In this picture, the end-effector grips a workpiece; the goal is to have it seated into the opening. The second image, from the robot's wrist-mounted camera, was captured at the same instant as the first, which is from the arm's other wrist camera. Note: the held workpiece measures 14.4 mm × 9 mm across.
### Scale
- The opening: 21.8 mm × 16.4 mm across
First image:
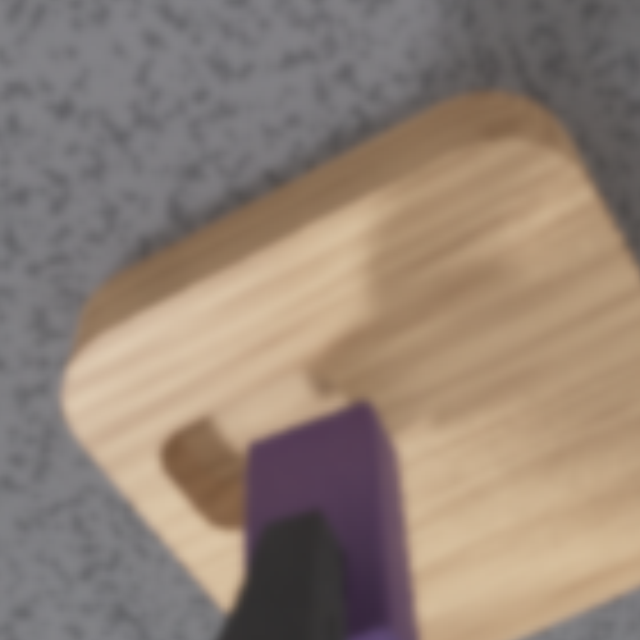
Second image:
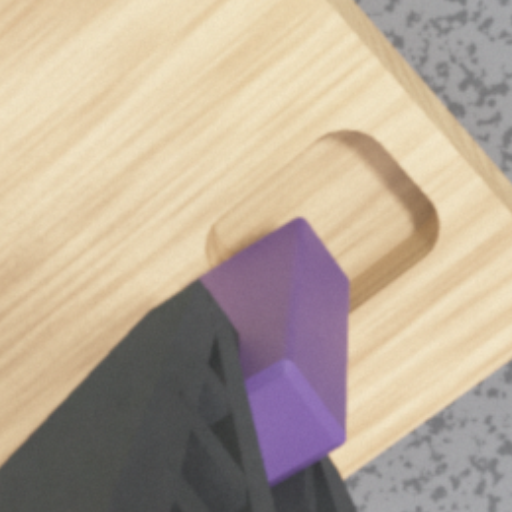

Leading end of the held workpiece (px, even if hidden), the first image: (323, 445)
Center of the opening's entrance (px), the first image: (268, 455)
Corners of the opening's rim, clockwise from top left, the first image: (141, 446), (317, 359), (391, 464), (222, 544)
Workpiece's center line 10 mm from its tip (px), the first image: (325, 508)
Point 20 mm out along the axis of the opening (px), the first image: (267, 587)
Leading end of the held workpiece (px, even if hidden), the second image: (267, 282)
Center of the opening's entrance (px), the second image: (321, 237)
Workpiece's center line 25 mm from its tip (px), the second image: (251, 397)
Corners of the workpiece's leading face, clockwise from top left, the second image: (195, 286), (300, 221), (341, 278), (236, 341)
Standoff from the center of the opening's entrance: 2.2 mm
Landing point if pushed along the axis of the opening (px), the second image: (269, 273)
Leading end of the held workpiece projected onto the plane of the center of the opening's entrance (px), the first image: (322, 432)
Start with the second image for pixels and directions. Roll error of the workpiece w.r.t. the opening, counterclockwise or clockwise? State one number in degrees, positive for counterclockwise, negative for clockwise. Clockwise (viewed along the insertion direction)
-7
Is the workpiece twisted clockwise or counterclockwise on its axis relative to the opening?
Clockwise
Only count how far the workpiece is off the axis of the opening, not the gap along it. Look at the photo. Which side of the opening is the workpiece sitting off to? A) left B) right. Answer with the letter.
A
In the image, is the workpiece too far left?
Yes
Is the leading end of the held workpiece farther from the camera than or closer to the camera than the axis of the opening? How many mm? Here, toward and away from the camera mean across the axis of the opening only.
Farther, 4.6 mm
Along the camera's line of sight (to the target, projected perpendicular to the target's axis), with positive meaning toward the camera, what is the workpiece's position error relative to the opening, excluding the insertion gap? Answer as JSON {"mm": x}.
{"mm": -4.6}
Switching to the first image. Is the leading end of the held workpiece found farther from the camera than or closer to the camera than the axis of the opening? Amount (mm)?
Closer, 2.9 mm
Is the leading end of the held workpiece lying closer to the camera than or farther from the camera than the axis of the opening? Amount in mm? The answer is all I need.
Closer, 2.9 mm
